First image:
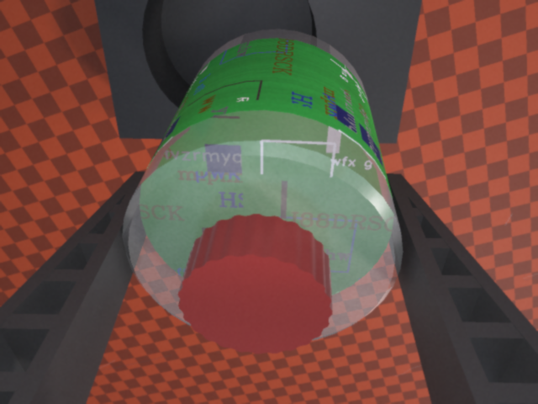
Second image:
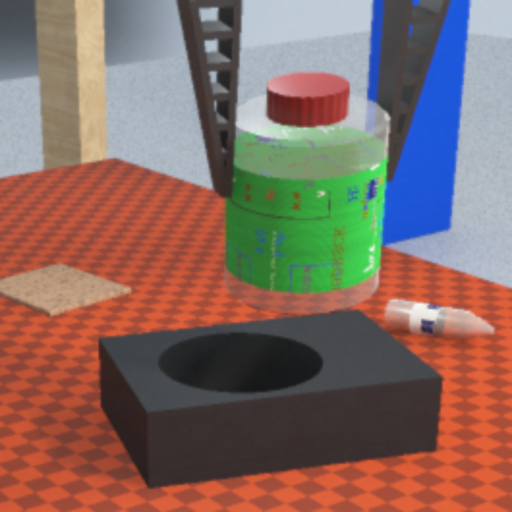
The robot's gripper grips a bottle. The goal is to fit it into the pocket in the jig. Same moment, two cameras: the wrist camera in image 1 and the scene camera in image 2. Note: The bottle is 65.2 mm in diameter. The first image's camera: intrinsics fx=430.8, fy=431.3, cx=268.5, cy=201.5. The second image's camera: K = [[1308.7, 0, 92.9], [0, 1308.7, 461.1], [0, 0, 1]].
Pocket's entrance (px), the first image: (229, 46)
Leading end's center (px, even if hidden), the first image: (277, 119)
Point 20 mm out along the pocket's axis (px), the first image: (224, 57)
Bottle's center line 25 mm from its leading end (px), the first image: (273, 155)
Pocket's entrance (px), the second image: (240, 361)
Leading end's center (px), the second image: (300, 283)
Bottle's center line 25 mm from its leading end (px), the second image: (302, 229)
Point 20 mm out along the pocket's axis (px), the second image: (240, 319)
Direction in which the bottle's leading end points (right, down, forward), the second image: [0.05, 0.84, 0.54]
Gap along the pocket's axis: 39.8 mm
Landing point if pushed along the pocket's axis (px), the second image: (297, 369)
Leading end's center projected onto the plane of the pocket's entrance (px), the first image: (278, 87)
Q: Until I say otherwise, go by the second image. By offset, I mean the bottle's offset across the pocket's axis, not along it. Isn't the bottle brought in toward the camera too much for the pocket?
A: Yes
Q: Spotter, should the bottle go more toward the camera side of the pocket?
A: No
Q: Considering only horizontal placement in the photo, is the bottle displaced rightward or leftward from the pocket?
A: It's displaced rightward.
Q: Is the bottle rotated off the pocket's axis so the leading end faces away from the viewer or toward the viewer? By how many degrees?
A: 7 degrees away
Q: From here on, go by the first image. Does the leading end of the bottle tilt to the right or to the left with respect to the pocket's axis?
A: Right
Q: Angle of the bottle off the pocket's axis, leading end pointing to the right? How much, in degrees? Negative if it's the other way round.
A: +3
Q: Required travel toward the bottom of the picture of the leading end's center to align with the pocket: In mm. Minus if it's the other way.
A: -17.4
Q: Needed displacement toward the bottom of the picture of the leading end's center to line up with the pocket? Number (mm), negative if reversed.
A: -17.4
